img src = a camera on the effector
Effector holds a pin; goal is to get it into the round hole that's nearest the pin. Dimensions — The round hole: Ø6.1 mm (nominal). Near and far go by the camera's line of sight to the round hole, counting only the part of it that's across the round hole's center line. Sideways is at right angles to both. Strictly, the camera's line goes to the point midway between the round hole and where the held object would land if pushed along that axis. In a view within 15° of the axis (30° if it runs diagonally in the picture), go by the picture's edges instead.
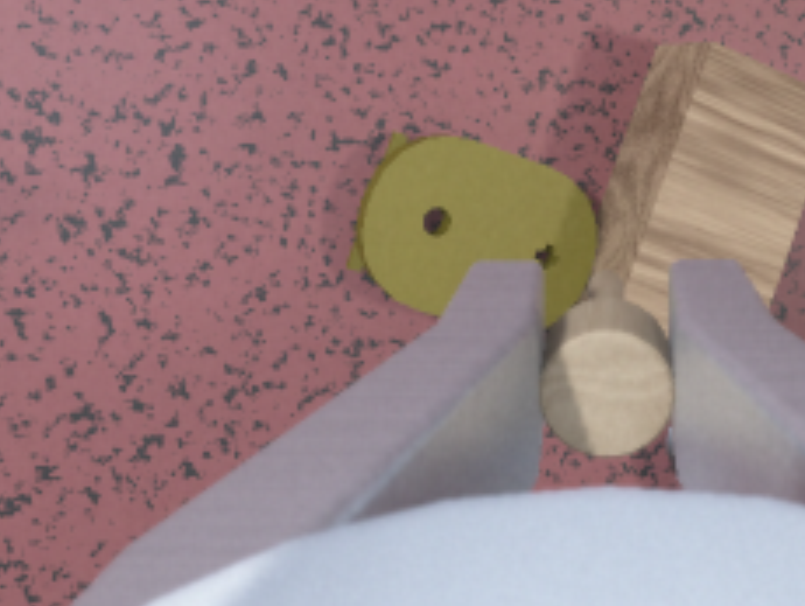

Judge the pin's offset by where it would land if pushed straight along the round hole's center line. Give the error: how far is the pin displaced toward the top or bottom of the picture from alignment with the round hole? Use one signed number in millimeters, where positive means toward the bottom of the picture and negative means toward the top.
-2 mm

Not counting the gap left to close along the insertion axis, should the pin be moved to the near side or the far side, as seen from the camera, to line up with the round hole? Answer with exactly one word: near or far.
near

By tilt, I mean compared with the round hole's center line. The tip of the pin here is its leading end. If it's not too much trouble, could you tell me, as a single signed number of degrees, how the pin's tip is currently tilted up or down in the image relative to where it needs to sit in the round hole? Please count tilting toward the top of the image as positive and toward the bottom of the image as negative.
+19°

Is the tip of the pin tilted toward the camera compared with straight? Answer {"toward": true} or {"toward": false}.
{"toward": false}
